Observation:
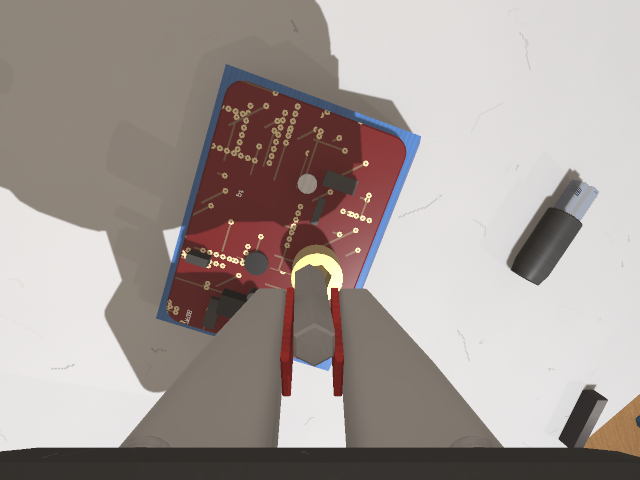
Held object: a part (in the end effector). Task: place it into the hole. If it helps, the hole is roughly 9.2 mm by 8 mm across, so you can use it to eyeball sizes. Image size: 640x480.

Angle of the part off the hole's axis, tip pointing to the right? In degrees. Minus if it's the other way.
-1
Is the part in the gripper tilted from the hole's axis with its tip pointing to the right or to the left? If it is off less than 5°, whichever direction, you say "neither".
neither
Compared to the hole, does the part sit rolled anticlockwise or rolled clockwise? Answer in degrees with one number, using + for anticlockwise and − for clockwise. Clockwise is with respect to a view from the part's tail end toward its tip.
19
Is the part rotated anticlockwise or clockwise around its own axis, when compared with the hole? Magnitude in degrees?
Anticlockwise, 19°
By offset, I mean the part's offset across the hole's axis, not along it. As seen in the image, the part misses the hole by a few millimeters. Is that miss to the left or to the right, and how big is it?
To the left, 2.2 mm
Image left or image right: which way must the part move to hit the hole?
Image right
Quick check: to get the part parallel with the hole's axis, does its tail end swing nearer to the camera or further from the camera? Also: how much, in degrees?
Nearer, 1°
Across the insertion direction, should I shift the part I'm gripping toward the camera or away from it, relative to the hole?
I should shift it away from the camera.
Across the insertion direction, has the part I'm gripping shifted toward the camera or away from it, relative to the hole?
It has shifted toward the camera.
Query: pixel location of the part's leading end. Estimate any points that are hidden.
(309, 278)
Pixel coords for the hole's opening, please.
(316, 278)
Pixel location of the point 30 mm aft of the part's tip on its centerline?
(312, 324)
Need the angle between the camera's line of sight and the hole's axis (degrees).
18°
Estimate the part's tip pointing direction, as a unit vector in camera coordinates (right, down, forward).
[-0.04, -0.25, 0.97]
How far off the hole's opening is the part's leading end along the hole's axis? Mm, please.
11.6 mm
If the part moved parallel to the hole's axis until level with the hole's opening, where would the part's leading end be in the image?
(309, 266)
